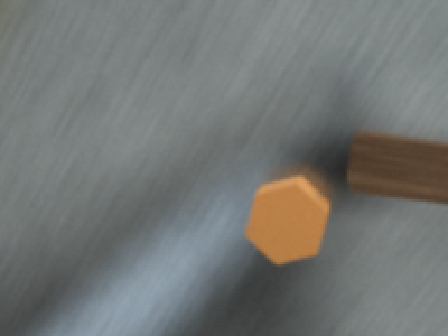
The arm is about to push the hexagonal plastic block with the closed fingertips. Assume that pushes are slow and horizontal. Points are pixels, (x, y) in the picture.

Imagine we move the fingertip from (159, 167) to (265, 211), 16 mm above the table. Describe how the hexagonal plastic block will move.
It slides along with almost no turn.

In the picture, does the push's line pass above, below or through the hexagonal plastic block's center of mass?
Through it

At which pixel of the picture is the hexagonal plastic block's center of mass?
(289, 218)

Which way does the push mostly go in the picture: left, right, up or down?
right
